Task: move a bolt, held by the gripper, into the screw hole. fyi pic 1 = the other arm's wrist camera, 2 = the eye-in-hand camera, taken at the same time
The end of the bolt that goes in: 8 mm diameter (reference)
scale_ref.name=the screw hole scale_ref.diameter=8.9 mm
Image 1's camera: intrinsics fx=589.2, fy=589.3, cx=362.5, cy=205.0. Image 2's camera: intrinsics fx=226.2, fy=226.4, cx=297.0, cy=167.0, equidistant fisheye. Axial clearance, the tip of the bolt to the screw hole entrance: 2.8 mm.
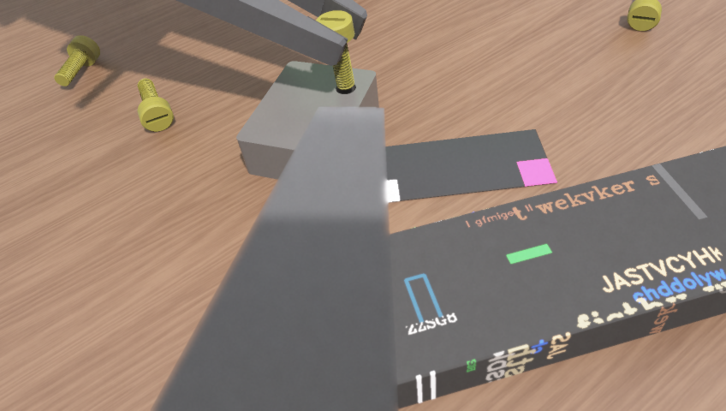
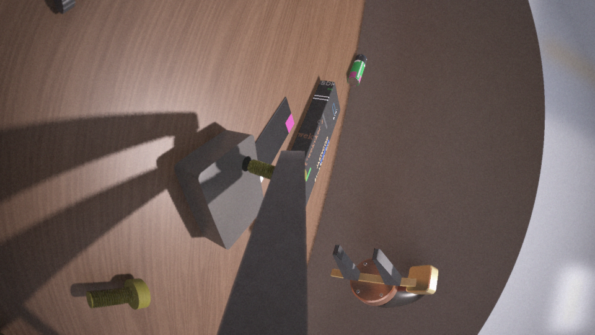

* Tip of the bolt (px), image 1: [345, 84]
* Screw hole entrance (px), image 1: [345, 88]
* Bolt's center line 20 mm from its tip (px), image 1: [337, 43]
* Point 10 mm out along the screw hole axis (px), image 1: [343, 68]
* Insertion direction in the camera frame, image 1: [0.10, 0.67, 0.74]
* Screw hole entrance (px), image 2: [246, 163]
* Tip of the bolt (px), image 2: [251, 166]
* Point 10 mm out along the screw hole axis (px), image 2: [261, 168]
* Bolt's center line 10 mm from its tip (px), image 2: [266, 170]
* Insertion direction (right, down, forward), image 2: [-0.90, -0.23, 0.38]
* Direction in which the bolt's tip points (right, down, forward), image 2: [-0.87, -0.25, 0.42]
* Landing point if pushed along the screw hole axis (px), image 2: [247, 164]
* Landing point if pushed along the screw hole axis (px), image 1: [346, 89]
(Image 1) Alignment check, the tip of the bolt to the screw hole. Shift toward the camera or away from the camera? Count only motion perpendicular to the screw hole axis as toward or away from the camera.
Away
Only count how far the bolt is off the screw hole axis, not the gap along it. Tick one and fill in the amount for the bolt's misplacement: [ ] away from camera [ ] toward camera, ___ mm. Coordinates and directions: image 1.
Toward camera, 1 mm
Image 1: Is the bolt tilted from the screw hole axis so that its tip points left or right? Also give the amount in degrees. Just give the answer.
3° right
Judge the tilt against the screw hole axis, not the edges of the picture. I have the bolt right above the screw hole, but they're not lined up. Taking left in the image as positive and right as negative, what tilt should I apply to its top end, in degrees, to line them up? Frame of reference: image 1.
-3°
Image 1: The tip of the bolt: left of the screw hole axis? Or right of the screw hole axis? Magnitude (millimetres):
0 mm
